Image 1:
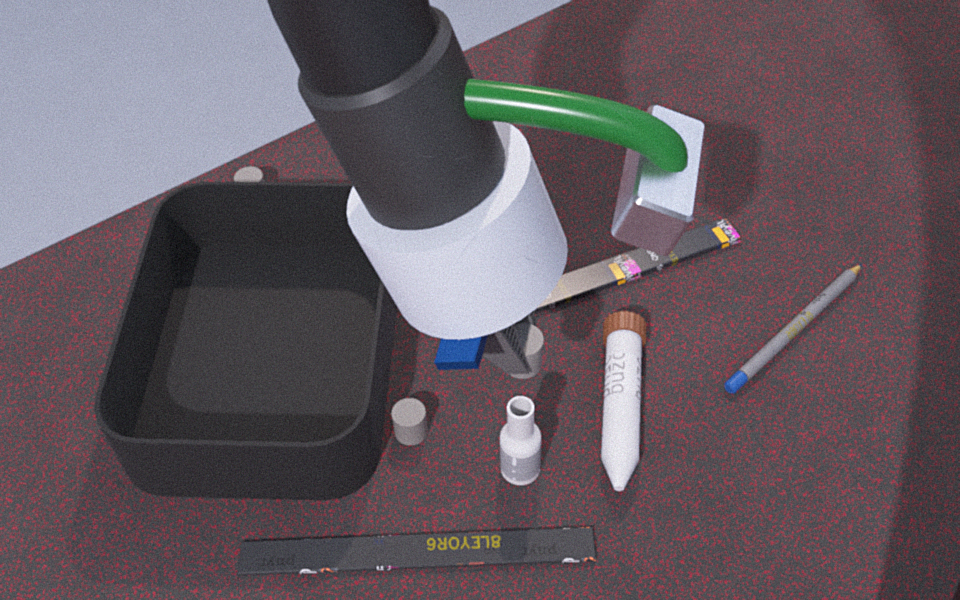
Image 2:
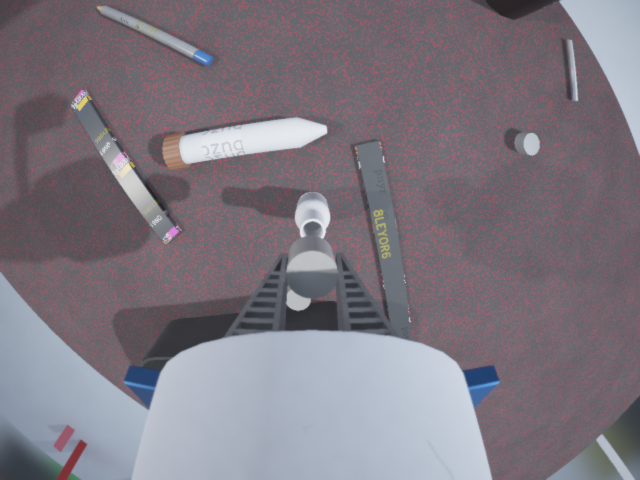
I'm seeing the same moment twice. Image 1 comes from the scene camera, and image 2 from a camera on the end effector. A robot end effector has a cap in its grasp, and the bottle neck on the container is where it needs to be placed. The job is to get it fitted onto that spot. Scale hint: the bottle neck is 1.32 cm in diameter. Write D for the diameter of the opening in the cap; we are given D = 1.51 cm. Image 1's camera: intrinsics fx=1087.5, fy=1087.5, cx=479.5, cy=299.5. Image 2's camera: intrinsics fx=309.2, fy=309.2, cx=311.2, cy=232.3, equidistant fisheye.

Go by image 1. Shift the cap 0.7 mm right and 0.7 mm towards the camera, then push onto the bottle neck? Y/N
No. That move goes the wrong way. Shift the cap 0.7 mm left and 0.7 mm towards the camera. Then guide it straight on.
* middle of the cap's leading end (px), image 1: (522, 362)
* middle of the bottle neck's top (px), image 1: (520, 407)
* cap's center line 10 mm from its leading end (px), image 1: (522, 350)
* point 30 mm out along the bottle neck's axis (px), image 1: (520, 371)
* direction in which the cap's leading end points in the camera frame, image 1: [0.00, 0.60, 0.80]
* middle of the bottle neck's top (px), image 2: (312, 231)
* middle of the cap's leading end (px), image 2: (310, 256)
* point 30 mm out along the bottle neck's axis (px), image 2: (312, 252)
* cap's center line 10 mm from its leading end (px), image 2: (311, 265)
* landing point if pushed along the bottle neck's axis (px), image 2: (311, 230)
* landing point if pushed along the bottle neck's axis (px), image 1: (522, 406)
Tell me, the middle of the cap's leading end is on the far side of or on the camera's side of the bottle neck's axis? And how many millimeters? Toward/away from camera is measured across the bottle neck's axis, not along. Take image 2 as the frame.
0.6 mm to the camera's side
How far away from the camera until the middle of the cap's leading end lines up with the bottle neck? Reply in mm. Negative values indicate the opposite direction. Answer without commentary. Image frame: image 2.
0.6
